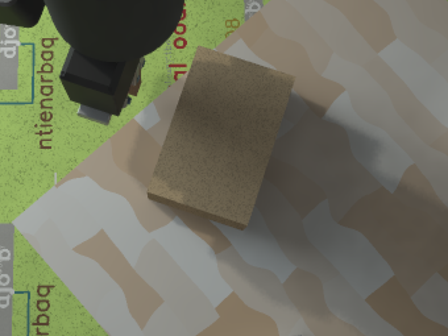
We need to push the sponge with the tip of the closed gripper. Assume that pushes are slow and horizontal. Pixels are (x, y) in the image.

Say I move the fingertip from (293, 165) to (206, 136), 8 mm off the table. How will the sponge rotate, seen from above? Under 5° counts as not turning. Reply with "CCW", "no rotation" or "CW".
no rotation
